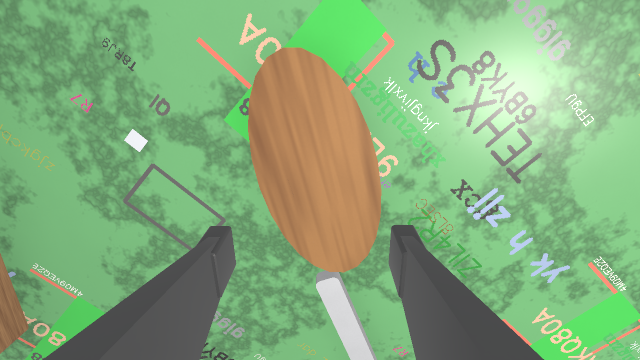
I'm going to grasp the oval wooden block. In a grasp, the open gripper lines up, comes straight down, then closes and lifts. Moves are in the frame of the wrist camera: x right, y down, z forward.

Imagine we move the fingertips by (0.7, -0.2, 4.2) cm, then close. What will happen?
It's held firmly, and lifts cleanly.

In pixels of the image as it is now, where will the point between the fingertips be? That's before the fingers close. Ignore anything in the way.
(326, 226)

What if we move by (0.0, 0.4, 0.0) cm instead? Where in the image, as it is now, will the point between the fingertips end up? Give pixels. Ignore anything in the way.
(311, 256)

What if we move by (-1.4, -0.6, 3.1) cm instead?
(285, 221)

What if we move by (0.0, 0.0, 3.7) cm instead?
(313, 230)

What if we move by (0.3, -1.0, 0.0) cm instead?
(318, 220)

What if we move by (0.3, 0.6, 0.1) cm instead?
(318, 258)
